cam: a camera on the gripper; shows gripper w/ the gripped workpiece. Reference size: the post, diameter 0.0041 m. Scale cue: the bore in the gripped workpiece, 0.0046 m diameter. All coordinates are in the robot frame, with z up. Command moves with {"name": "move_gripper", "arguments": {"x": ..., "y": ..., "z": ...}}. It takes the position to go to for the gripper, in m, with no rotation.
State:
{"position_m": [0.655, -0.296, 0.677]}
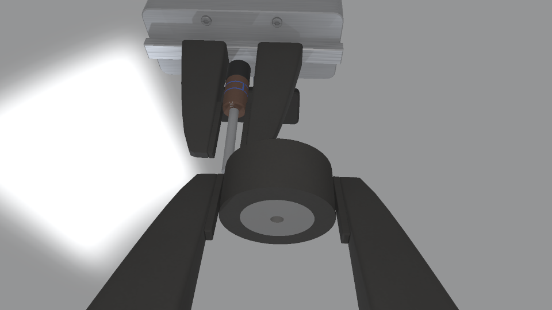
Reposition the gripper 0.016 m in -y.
{"name": "move_gripper", "arguments": {"x": 0.655, "y": -0.312, "z": 0.677}}
